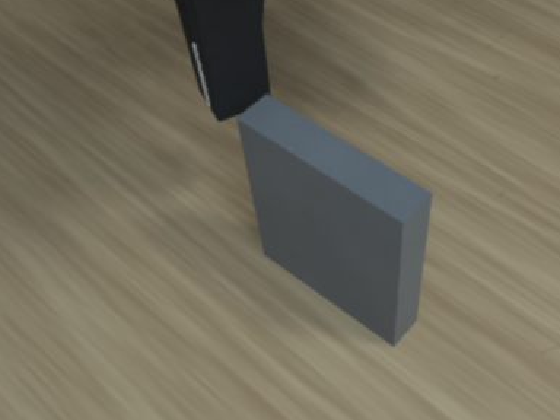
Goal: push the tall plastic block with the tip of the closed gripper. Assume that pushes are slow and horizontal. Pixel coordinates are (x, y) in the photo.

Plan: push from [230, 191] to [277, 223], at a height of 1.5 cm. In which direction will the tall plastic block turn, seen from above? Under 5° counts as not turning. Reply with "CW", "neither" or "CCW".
neither
